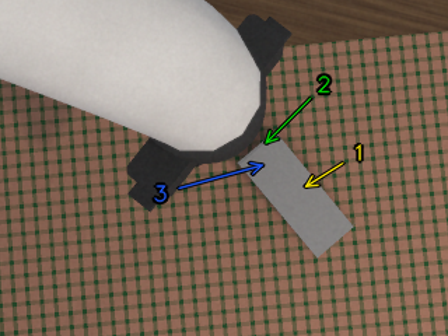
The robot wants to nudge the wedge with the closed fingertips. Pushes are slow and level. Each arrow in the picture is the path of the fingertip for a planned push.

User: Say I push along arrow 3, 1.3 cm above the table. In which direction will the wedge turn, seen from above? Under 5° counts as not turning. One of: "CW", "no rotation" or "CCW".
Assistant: CW
